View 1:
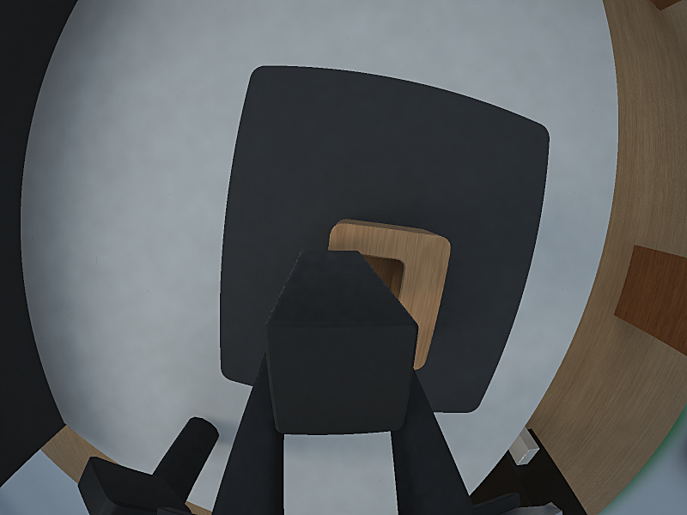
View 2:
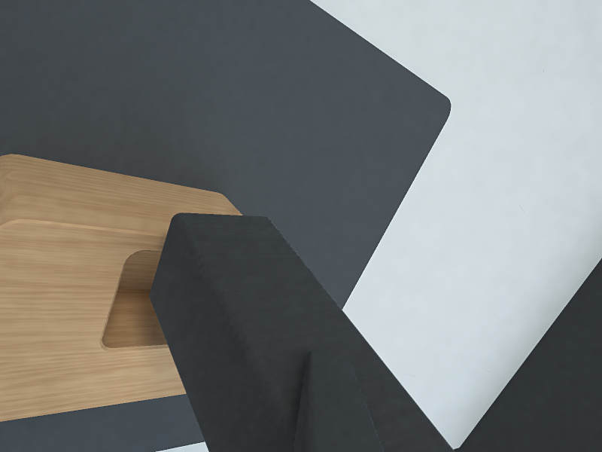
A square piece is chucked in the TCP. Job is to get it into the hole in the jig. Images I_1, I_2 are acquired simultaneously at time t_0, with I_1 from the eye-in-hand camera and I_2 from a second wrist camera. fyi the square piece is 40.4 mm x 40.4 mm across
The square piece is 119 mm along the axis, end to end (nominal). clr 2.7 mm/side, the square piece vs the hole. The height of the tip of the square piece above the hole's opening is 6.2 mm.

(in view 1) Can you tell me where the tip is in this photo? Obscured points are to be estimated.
(330, 279)
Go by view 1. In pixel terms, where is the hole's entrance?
(368, 288)
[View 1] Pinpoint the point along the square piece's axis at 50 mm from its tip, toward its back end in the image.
(332, 305)
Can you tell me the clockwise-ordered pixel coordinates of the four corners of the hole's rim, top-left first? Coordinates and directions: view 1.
(339, 252), (405, 260), (394, 321), (332, 314)
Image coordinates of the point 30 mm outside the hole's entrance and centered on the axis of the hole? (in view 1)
(370, 303)
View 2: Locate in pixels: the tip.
(210, 256)
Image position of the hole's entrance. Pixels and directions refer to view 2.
(172, 303)
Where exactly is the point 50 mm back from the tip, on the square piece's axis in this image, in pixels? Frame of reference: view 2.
(267, 355)
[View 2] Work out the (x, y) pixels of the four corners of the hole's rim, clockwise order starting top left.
(130, 251), (239, 259), (204, 343), (99, 350)
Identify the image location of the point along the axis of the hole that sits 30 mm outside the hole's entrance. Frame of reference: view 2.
(198, 353)
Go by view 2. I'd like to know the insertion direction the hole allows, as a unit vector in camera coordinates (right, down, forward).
[-0.53, -0.48, 0.70]
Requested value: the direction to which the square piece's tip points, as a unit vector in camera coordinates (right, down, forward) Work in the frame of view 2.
[-0.50, -0.57, 0.65]
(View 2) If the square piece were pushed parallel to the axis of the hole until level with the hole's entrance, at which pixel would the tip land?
(204, 247)
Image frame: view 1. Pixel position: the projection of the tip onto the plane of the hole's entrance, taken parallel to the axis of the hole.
(330, 277)
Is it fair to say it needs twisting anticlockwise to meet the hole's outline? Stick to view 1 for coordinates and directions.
No
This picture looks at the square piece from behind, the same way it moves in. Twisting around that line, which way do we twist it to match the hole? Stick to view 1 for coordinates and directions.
Clockwise.
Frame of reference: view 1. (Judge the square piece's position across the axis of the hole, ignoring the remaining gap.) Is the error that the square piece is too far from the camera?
No
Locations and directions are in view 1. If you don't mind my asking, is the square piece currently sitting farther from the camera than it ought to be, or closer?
closer
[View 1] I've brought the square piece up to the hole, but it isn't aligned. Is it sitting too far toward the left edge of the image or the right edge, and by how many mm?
The left edge, 27 mm
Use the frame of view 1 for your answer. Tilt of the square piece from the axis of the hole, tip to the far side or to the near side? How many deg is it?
Far side, 1°
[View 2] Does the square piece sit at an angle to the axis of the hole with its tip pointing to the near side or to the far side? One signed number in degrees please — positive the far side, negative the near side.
-6
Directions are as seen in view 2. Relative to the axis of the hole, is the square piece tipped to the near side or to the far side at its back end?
Far side
